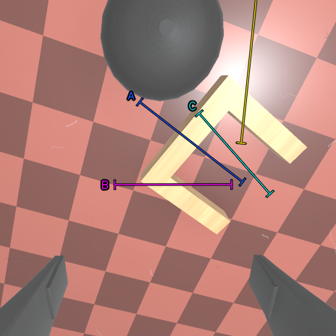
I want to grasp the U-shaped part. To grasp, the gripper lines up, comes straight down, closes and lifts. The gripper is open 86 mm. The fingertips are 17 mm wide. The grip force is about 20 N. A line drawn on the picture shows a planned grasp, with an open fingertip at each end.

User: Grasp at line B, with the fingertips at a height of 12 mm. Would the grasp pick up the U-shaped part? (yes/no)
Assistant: yes
